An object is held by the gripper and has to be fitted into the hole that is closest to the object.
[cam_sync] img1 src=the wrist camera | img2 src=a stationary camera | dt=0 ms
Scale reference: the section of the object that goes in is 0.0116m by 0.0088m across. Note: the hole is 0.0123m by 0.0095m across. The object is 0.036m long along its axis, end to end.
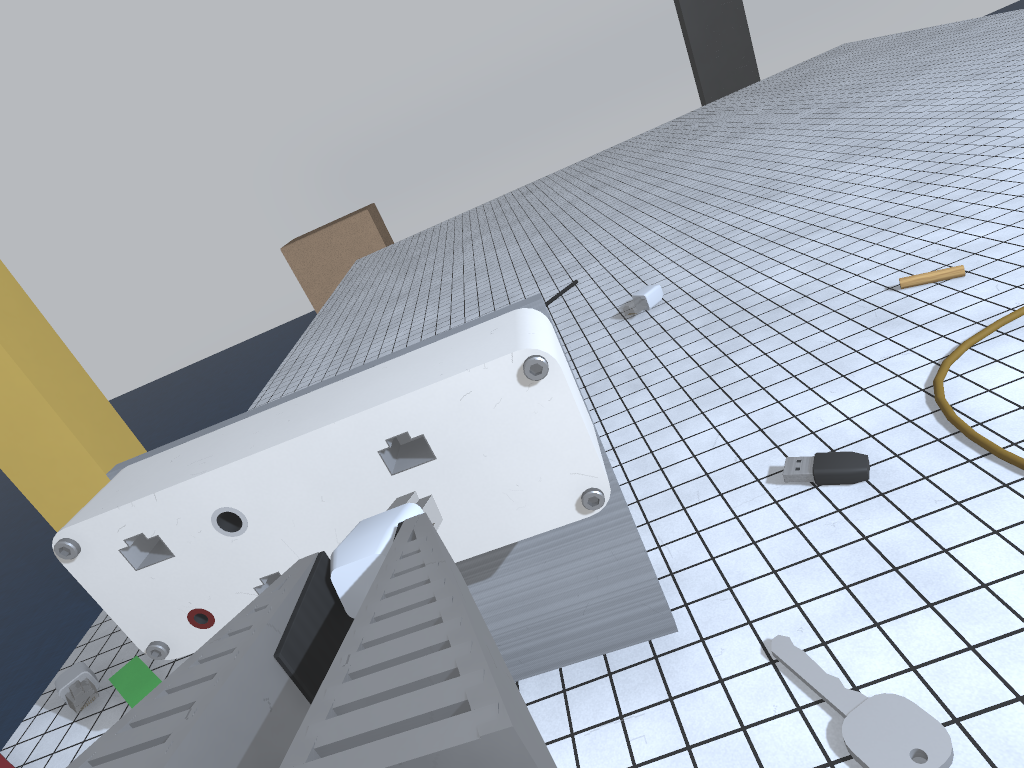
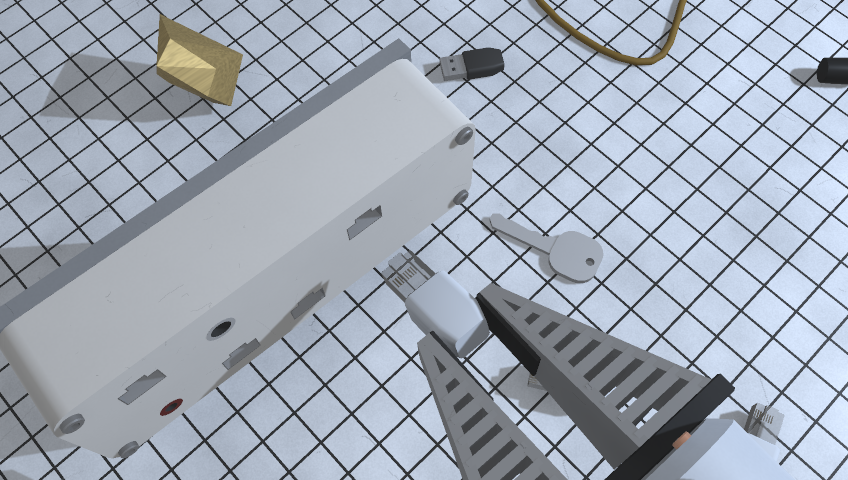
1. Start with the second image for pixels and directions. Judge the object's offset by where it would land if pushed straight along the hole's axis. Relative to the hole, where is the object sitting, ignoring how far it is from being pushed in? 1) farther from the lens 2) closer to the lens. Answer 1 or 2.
1
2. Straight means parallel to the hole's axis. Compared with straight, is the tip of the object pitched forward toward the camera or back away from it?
The tip is pitched back away from the camera.
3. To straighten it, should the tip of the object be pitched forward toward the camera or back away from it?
The tip should be pitched forward toward the camera.
